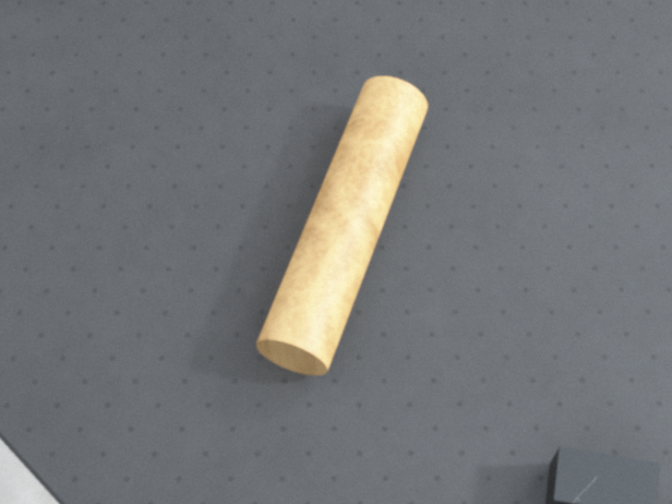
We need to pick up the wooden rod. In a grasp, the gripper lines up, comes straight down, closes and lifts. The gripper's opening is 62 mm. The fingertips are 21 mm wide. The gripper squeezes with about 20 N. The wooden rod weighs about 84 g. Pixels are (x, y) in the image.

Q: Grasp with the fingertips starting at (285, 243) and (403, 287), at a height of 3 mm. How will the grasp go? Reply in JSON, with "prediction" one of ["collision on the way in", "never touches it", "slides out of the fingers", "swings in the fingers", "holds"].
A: {"prediction": "holds"}
